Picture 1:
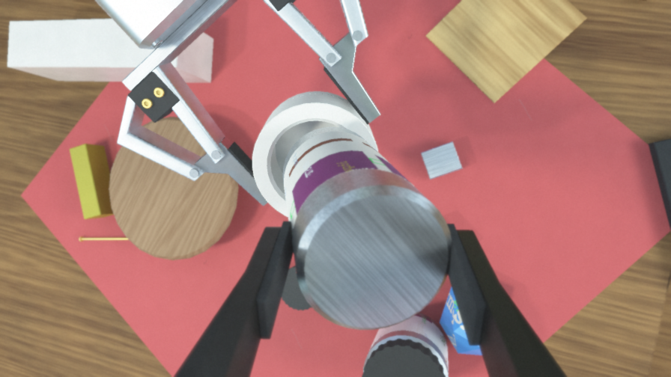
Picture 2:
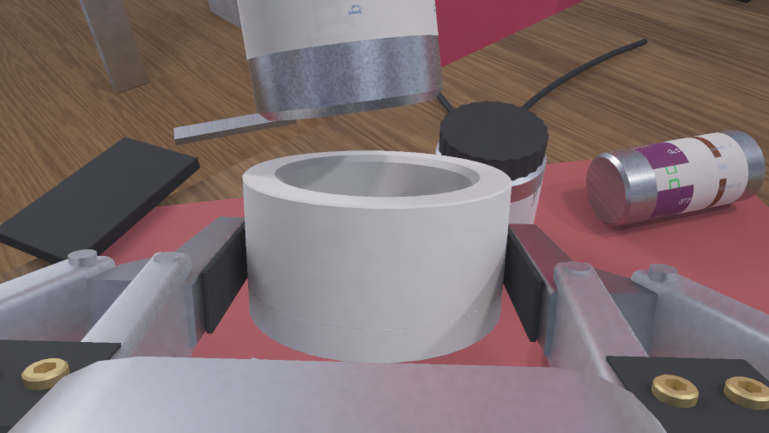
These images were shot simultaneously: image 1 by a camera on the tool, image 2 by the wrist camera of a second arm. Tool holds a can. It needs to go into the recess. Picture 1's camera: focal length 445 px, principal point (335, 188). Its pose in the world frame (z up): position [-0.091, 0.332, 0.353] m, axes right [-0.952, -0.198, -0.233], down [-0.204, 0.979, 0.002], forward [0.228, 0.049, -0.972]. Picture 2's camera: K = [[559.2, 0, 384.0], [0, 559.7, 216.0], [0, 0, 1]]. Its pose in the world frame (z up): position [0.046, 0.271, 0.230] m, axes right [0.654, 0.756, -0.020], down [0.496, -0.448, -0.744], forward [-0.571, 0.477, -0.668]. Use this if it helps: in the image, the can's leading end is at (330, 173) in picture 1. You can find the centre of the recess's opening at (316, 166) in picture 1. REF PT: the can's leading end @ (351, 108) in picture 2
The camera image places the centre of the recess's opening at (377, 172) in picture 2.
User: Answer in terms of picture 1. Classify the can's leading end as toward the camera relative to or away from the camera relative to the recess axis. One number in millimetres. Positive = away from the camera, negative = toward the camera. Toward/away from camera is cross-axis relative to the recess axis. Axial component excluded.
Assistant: -1.9

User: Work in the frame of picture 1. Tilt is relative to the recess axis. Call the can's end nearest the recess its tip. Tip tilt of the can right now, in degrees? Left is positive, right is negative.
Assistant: +8°

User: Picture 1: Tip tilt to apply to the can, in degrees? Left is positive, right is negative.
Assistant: -8°

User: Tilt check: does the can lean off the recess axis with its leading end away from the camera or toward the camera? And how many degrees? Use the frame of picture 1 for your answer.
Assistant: Away, 4°

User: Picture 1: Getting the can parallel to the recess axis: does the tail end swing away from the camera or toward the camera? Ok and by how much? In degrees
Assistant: Away, 4°
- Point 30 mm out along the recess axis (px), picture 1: (314, 190)
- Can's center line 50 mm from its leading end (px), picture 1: (351, 214)
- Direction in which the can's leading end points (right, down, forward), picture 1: [-0.15, -0.31, 0.94]
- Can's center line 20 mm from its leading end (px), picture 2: (338, 15)
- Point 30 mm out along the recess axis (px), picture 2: (380, 32)
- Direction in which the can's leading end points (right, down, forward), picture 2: [0.12, 0.96, 0.24]
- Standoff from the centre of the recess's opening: 13.8 mm
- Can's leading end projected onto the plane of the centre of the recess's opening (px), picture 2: (351, 169)
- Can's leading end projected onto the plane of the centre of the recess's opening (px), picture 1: (330, 163)

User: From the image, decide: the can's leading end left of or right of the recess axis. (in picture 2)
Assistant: Left

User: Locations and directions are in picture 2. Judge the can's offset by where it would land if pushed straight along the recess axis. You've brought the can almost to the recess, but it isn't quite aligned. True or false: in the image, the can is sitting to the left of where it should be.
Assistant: True
